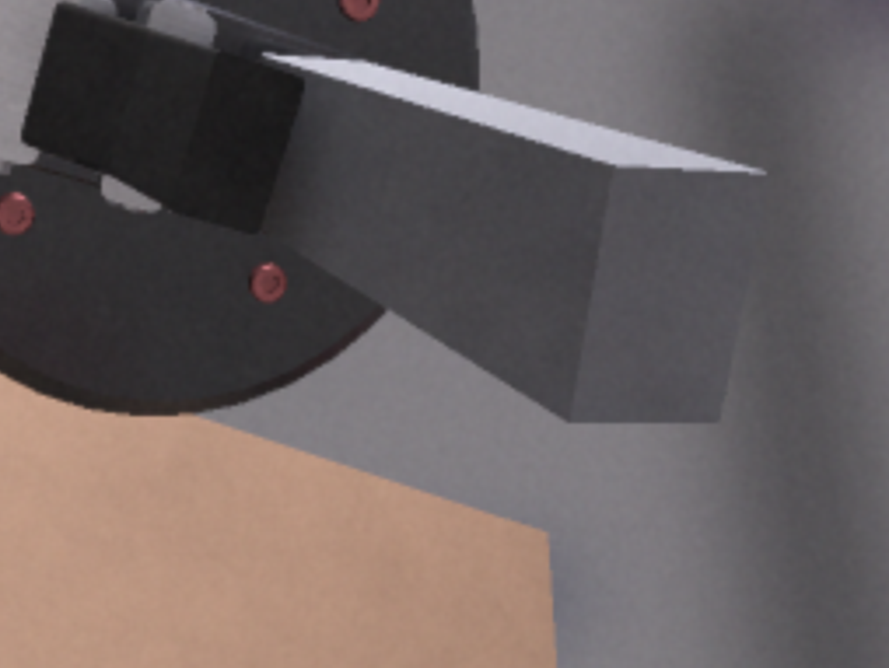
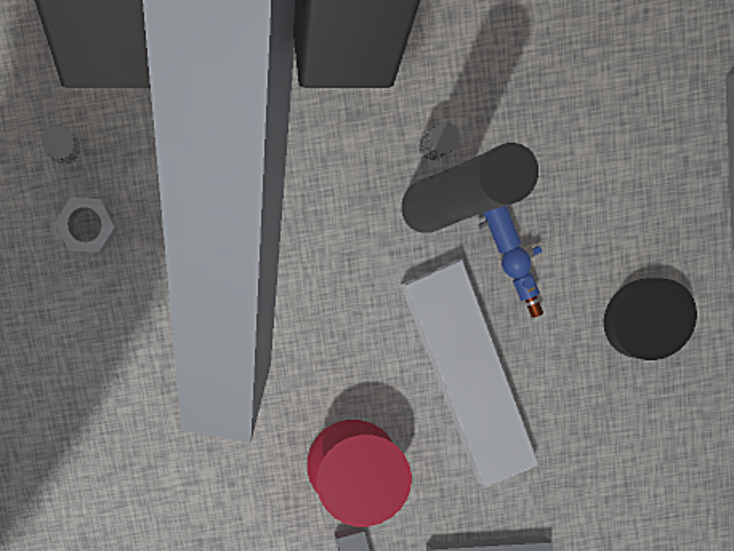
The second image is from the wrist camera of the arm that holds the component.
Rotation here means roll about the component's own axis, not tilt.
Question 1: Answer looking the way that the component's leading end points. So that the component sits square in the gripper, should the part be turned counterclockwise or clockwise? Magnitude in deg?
13° counterclockwise
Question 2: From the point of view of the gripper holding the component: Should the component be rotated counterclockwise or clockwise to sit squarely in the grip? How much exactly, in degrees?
13° counterclockwise
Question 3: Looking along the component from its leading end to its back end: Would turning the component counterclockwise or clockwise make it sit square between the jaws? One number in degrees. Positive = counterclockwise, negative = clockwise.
-13
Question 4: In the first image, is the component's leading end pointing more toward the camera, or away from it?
toward
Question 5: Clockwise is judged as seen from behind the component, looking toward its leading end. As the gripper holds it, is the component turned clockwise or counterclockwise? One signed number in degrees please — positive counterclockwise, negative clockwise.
-13
